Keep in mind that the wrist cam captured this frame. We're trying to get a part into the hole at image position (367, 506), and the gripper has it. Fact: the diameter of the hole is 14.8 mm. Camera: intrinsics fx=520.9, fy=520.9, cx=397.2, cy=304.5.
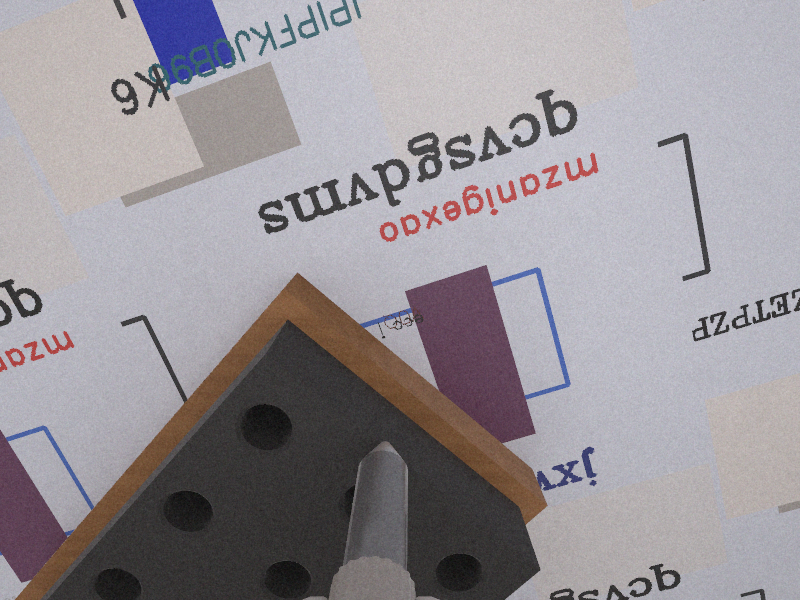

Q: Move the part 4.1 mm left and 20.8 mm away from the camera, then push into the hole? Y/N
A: Yes. It's already straight, so go ahead.
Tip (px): x=385, y=446
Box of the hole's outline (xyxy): [342, 484, 391, 526]
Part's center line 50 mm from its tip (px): x=372, y=592
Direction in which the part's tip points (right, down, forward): [0.03, -0.32, 0.95]
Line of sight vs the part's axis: 34 degrees
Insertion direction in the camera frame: [0.00, -0.29, 0.96]

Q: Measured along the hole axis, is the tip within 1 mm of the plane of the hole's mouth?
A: Yes
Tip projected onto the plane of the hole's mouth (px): x=385, y=445
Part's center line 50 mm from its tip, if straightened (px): x=379, y=586
